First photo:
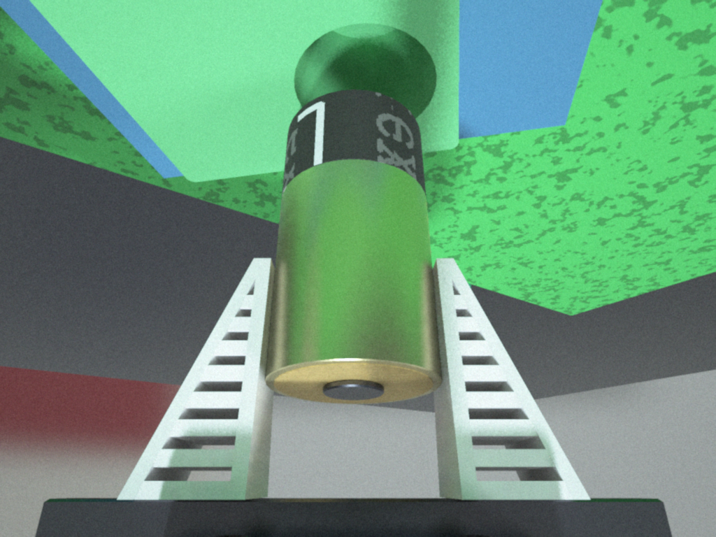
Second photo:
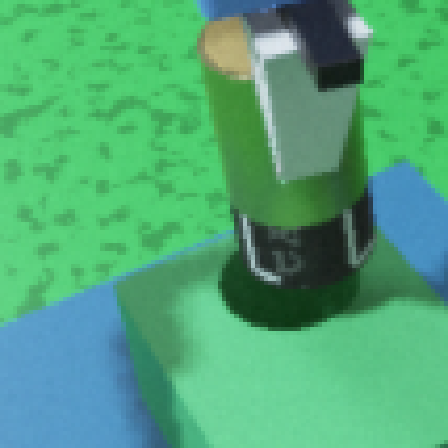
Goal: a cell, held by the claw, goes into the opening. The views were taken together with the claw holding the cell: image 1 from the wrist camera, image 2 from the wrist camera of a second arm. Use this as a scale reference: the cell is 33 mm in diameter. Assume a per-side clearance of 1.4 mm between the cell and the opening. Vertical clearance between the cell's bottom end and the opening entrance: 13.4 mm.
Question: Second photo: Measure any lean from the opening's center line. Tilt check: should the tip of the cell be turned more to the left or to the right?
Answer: left
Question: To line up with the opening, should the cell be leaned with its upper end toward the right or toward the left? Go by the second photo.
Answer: Its upper end should be leaned toward the right.
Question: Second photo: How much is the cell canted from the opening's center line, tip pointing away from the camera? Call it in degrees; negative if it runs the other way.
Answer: 1
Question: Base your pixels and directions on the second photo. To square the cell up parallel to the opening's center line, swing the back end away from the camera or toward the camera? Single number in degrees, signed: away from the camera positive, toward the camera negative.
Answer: 1
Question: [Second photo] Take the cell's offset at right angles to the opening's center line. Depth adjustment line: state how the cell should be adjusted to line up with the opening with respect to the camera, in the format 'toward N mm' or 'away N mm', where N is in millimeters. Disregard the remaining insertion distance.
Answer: away 1.7 mm
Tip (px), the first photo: (354, 142)
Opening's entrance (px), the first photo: (365, 87)
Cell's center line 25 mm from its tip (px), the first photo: (353, 226)
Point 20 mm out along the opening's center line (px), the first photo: (366, 150)
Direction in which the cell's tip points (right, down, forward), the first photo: [0.00, -0.88, 0.47]
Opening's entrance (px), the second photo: (289, 279)
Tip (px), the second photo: (307, 241)
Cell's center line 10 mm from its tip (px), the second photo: (302, 211)
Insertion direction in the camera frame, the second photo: [0.04, 0.64, 0.76]
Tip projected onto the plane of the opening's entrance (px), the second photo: (311, 281)
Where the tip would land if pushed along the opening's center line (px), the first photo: (354, 101)
